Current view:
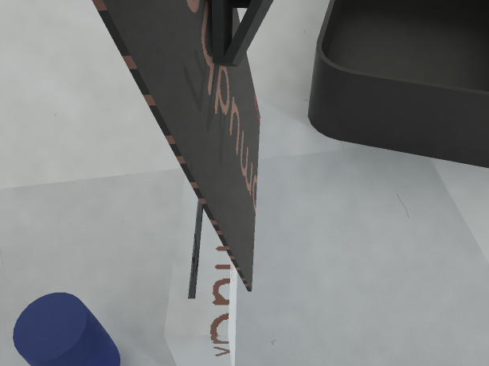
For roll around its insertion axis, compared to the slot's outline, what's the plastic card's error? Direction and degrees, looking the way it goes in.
Clockwise 3°
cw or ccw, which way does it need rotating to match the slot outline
ccw
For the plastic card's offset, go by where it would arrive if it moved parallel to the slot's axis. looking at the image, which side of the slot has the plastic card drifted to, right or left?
right
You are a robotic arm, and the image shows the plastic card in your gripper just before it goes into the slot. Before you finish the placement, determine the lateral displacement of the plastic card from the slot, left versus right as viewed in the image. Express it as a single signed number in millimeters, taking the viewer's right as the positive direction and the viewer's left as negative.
+16 mm
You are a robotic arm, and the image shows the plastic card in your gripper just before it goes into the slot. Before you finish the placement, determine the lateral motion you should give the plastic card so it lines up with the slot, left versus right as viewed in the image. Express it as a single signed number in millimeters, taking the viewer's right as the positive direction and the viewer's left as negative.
-16 mm
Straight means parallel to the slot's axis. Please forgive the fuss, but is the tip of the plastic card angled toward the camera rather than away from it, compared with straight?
No
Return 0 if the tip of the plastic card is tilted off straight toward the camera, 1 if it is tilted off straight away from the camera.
1
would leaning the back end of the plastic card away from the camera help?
yes
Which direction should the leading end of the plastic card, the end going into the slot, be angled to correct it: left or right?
left
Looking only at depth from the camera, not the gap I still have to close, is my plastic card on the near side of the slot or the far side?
It's on the near side.
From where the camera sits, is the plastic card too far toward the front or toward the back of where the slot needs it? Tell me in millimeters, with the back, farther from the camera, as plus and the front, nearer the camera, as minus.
-7 mm
